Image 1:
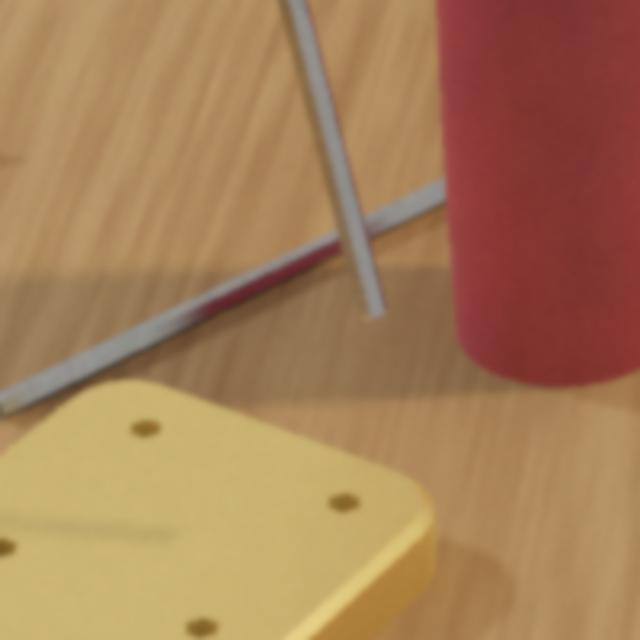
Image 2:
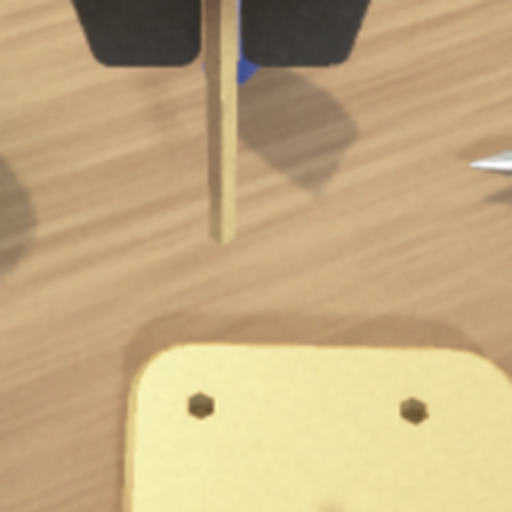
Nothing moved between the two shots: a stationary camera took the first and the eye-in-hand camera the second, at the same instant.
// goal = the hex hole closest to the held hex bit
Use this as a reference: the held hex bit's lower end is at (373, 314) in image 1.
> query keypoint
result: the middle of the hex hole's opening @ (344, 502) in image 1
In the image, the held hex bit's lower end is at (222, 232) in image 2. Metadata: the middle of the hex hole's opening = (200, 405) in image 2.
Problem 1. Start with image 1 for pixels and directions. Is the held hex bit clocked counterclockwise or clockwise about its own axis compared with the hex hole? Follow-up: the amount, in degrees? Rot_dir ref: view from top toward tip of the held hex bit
Can't tell exactly from this view: somewhere between 23 degrees clockwise and 8 degrees counterclockwise. I'd look again from closer, or from another side.
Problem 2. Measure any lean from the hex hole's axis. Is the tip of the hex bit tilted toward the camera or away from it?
toward
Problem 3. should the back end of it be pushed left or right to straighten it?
right
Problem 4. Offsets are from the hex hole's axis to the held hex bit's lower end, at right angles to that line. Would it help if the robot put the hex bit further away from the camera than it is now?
Yes
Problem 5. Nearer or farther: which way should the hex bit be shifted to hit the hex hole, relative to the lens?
Farther
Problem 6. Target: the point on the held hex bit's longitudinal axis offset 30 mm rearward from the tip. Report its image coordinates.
(304, 46)
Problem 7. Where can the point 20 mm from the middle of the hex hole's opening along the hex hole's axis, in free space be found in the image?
(338, 351)
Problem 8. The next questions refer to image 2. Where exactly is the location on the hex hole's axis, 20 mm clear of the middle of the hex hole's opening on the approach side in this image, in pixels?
(207, 313)
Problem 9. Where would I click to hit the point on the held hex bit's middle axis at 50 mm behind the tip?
(220, 9)
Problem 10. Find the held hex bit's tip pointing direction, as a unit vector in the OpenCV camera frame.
[0.02, 0.54, 0.84]
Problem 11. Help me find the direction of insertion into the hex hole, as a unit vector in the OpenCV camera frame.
[-0.03, 0.76, 0.65]
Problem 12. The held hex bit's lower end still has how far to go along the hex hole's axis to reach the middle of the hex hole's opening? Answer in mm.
27.4 mm
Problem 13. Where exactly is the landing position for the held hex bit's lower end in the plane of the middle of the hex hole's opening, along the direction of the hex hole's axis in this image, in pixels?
(211, 364)
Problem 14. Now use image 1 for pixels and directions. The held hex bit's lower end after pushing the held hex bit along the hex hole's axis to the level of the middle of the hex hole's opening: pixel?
(380, 525)
